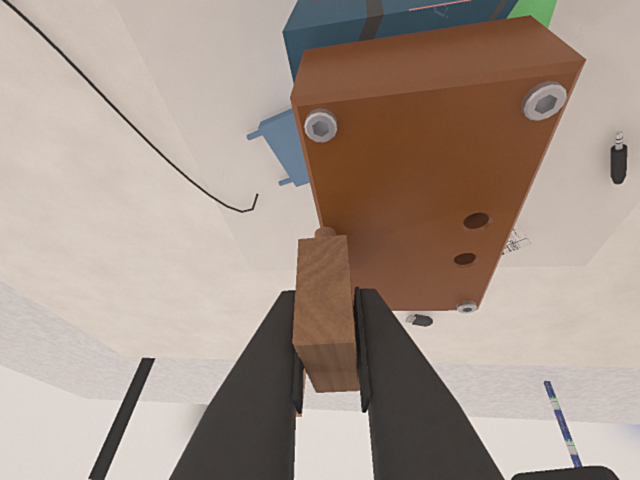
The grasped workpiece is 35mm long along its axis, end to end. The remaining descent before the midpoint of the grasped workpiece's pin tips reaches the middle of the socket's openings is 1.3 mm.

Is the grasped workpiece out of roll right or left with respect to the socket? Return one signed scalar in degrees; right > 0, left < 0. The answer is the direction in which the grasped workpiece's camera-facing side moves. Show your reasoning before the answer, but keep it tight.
Across its tip, its midline runs from (318, 251) to (337, 250)
Matched to the socket, that would run from (318, 252) to (337, 249)
So it's rolled about 2° right
=> 2
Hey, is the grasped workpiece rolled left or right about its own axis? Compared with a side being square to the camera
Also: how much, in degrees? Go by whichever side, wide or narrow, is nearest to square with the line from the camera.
5 degrees left
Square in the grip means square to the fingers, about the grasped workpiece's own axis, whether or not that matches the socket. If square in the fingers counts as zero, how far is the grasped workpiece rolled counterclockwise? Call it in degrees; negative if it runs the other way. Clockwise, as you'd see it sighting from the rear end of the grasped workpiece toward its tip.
5
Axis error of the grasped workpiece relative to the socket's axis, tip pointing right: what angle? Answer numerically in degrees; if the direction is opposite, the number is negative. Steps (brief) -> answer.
Tip at (328, 250)
30 mm back along its center line: (331, 350)
If it were straight, that would be at (320, 351)
The difference has a component of 10.6 px right
At about 4.18 px/mm, that's 10.6 / 4.18 = 2.5 mm
Its rear end leans asin(2.5 / 30) = 5° that way, so its tip points left
=> -5
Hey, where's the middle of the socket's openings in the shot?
(470, 243)
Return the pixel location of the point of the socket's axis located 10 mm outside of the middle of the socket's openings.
(479, 272)
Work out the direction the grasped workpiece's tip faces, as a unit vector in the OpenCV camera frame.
[-0.01, -0.75, 0.67]
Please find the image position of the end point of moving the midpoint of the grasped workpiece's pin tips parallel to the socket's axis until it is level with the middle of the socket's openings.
(328, 247)
